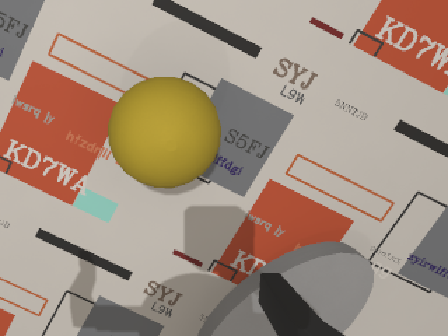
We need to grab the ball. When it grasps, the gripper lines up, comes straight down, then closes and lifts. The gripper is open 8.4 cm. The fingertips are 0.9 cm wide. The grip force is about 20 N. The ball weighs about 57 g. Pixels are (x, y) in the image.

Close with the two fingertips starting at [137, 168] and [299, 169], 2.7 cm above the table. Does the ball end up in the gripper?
No
